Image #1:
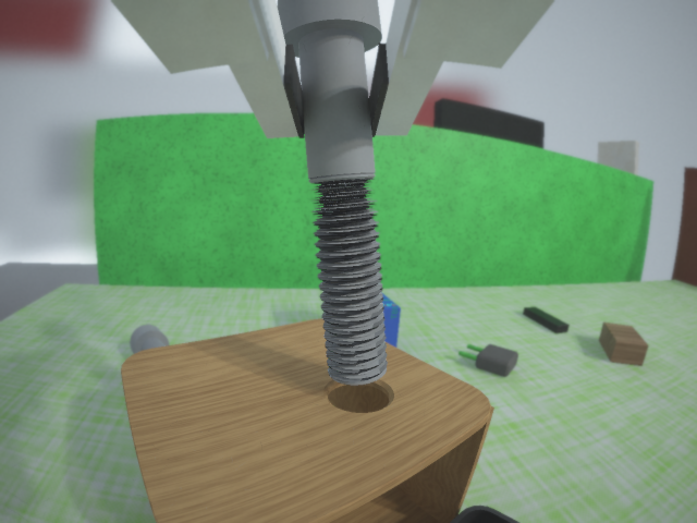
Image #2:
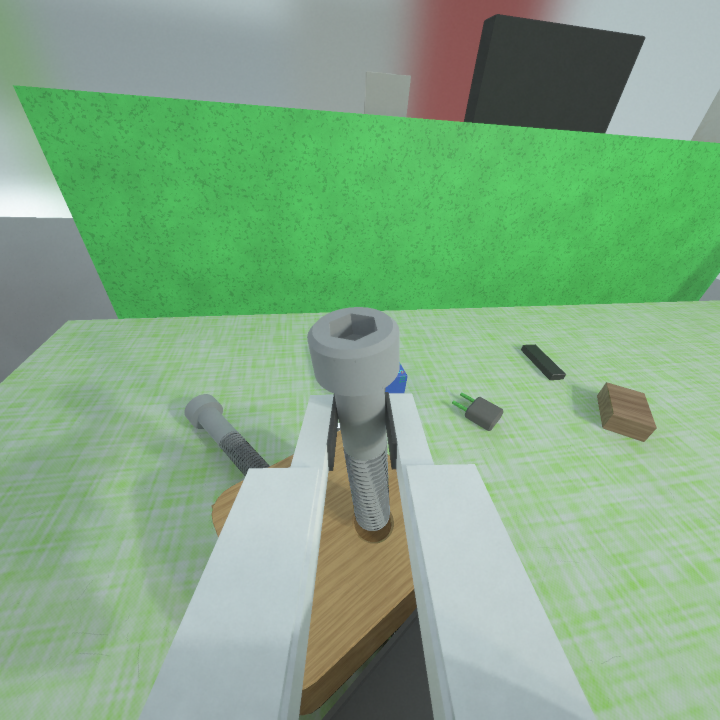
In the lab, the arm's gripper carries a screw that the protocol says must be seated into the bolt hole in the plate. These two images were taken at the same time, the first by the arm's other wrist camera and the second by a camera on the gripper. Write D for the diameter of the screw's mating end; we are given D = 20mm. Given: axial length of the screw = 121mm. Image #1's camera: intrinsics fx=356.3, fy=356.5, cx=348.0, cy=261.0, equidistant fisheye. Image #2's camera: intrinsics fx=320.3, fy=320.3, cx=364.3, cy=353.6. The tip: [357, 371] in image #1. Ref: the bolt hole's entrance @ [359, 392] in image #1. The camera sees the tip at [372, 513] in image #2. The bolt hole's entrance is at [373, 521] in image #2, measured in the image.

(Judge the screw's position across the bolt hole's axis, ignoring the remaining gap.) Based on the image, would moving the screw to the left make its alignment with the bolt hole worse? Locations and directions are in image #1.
Yes
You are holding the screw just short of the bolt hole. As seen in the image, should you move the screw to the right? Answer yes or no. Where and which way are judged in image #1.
Yes
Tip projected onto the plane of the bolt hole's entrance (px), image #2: [371, 521]
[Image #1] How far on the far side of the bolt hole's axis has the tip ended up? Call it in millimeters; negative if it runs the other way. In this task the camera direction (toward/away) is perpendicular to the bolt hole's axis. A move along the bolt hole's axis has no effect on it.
-0.1
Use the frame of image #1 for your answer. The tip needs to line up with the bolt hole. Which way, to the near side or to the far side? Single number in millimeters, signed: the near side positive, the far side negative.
-0.1
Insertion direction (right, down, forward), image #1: [-0.05, 0.98, 0.21]
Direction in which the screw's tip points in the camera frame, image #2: [0.07, 0.81, 0.59]
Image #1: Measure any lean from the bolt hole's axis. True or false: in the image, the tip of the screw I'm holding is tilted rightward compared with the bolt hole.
True
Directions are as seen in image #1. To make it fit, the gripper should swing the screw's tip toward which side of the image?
Left
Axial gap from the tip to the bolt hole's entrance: 8.4 mm
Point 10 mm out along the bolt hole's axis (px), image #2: [374, 512]
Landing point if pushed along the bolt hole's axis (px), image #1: [356, 392]
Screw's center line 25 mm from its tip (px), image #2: [369, 488]
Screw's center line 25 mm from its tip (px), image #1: [351, 299]
